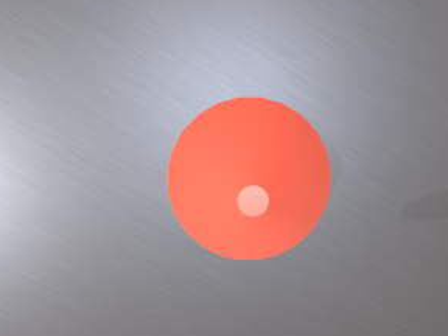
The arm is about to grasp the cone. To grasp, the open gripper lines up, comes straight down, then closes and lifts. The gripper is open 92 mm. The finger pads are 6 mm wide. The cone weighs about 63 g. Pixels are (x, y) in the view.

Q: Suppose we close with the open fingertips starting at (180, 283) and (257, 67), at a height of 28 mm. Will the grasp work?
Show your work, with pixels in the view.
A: Way in: clear.
The fingers overlap it by 6 mm from their tips.
They meet a corner or a slope.
That's too steep for friction to hold.
Answer: No
